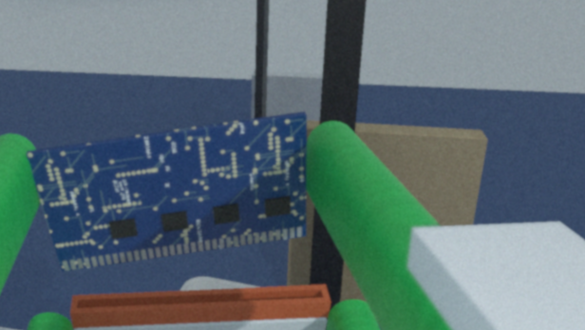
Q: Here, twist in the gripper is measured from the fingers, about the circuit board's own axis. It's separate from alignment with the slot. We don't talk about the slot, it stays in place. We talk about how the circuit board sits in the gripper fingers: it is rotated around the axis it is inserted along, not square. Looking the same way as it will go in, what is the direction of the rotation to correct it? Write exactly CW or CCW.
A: CW
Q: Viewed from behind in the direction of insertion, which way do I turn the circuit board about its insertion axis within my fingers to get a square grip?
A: Clockwise
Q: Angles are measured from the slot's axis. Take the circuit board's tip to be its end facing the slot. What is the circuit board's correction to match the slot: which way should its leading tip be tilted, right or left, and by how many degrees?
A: Left, 5 degrees
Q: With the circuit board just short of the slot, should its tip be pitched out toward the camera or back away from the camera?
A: Back away from the camera
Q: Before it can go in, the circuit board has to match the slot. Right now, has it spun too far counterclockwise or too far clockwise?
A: counterclockwise
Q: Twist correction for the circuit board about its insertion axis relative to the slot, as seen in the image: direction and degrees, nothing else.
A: clockwise 3°
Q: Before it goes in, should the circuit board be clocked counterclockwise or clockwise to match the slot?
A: clockwise
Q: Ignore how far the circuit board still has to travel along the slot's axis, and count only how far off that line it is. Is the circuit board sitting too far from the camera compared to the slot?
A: Yes
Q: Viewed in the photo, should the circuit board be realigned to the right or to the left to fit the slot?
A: Right
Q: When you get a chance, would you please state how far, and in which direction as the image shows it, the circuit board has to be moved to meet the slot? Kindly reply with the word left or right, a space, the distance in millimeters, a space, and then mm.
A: right 4.4 mm
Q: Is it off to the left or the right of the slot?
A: left
